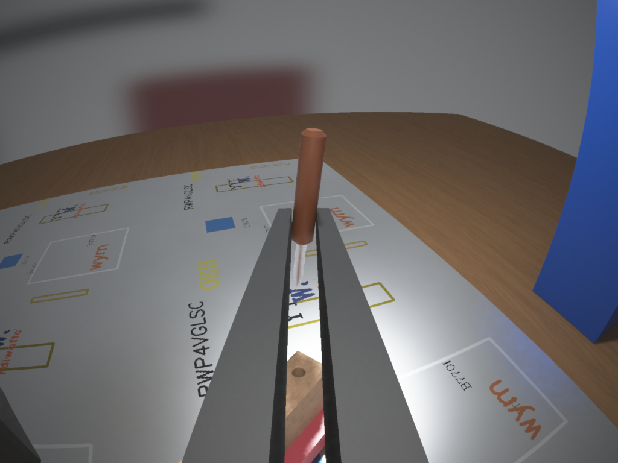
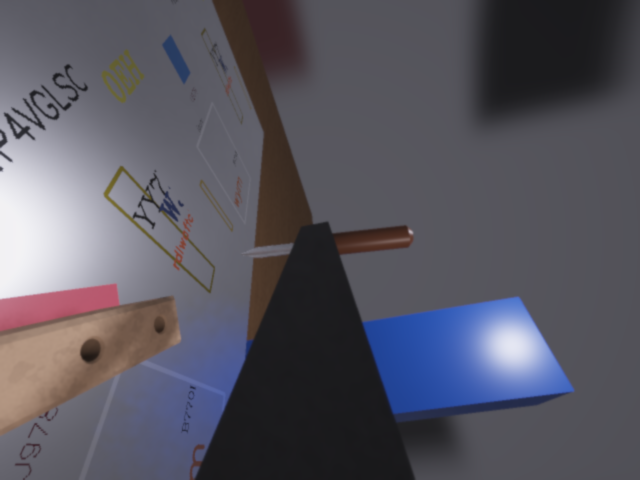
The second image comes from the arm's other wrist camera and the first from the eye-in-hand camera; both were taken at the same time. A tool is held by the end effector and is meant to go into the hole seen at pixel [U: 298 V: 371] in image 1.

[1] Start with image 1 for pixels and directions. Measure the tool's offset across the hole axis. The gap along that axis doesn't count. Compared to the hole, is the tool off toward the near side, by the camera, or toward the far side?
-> Toward the far side, 34.7 mm.
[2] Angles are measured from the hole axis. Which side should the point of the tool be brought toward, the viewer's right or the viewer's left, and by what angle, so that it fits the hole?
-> The viewer's right, 5.7°
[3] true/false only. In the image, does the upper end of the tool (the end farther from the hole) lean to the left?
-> false
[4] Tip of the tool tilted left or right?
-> Left
